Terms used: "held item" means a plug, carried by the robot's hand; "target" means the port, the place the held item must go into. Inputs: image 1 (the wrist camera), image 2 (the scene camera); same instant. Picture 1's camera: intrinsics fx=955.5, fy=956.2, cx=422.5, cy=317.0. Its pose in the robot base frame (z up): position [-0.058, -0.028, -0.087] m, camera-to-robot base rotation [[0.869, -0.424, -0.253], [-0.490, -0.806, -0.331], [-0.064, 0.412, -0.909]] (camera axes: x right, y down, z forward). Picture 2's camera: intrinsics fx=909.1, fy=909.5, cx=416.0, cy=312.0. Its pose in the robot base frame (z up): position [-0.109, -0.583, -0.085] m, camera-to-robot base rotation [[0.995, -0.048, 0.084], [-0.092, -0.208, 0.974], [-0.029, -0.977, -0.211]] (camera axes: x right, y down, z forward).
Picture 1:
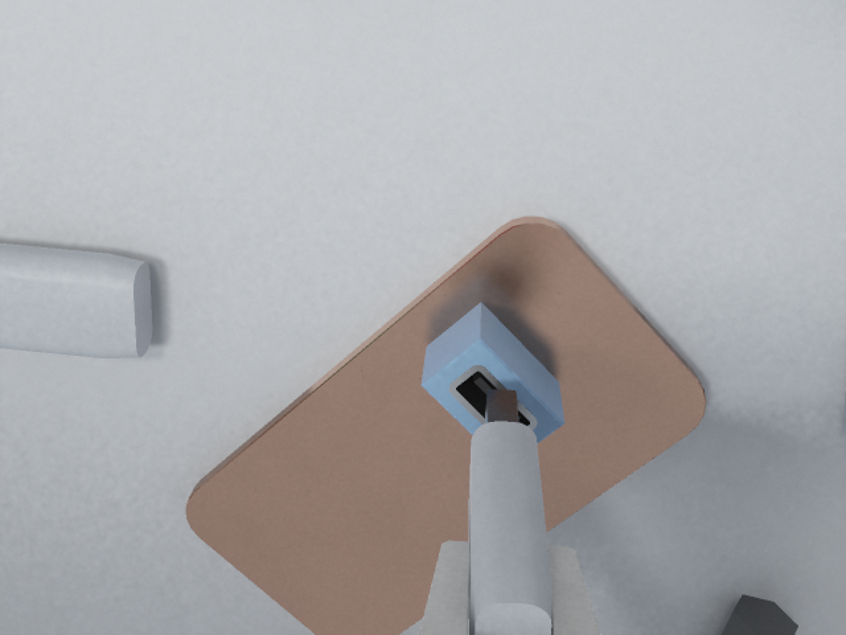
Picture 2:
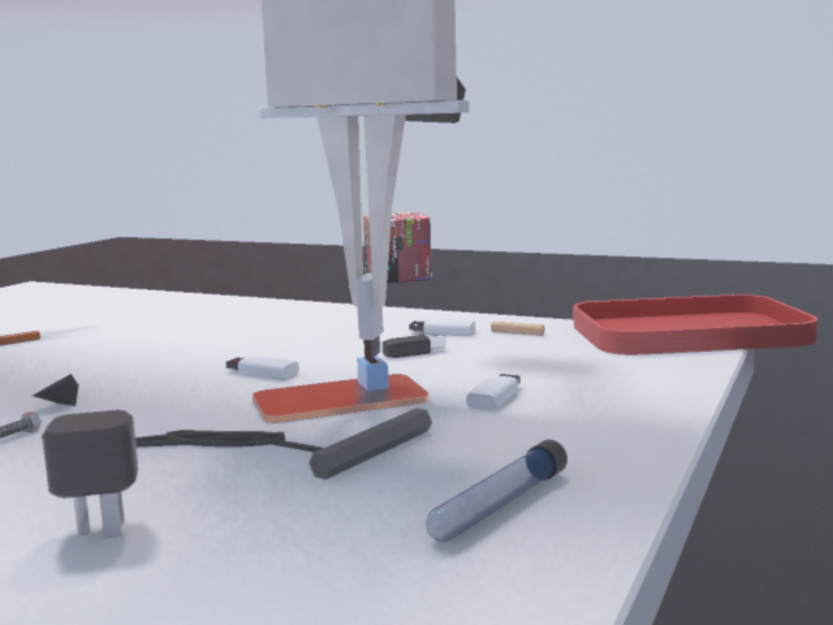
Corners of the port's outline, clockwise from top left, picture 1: (454, 388), (478, 369), (531, 422), (507, 440)
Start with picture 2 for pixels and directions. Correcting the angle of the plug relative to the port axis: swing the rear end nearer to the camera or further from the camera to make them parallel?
Further
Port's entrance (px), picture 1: (493, 405)
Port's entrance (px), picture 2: (372, 360)
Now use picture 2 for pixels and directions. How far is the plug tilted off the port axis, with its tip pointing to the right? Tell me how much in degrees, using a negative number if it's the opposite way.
1
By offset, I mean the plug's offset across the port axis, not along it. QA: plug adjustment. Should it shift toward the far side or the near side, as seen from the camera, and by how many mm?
Far side, 1.3 mm
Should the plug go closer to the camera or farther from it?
Farther
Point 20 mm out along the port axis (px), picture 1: (493, 478)
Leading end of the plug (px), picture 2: (372, 355)
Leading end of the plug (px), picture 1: (499, 421)
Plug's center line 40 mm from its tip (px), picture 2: (368, 286)
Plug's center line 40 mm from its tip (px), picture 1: (509, 621)
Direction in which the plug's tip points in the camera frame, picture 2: [0.04, 0.96, 0.29]
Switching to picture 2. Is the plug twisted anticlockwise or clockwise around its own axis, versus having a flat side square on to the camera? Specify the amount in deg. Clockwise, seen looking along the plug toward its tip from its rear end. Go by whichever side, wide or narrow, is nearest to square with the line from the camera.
Hard to tell from this view: somewhere between 34° clockwise and 6° clockwise. A closer look or another angle would help.
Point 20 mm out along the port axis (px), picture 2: (370, 325)
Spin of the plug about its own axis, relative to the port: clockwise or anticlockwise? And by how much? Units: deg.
Clockwise, 44°
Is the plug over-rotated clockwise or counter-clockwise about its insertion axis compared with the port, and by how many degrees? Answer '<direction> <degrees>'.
clockwise 44
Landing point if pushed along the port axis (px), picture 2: (372, 361)
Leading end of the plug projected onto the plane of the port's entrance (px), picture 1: (499, 411)
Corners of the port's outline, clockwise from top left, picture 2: (364, 358), (373, 357), (379, 362), (371, 363)
